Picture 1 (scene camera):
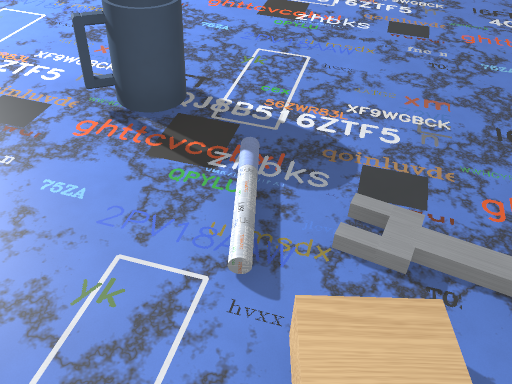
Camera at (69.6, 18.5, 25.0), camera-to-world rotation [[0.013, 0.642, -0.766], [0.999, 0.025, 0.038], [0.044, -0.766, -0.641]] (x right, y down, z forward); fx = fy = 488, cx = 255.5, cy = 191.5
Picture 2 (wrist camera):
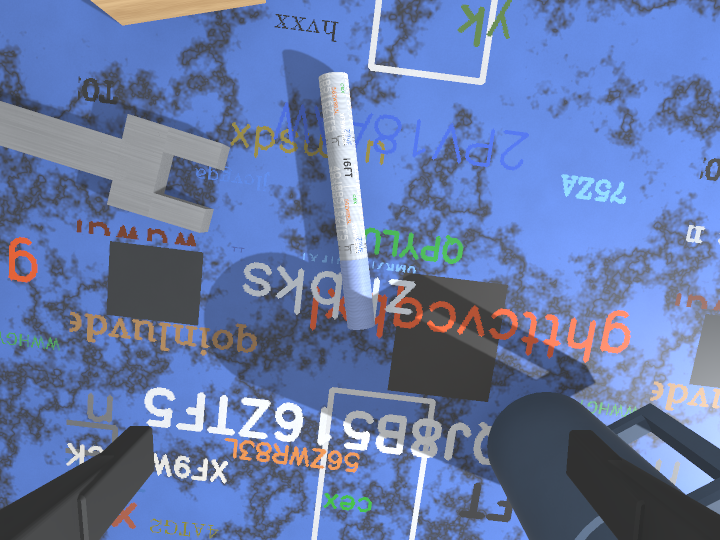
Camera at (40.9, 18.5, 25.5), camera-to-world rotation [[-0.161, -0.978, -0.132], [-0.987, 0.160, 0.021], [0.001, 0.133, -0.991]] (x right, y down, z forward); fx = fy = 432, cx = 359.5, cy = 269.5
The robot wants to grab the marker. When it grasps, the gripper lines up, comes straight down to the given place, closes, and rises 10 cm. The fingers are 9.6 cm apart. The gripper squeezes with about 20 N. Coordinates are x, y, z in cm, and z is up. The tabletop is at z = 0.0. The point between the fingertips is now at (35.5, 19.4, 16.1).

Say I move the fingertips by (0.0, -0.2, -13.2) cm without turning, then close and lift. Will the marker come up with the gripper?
No.

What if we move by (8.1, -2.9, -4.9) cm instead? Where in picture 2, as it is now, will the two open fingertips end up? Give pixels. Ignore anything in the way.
(259, 117) and (559, 120)
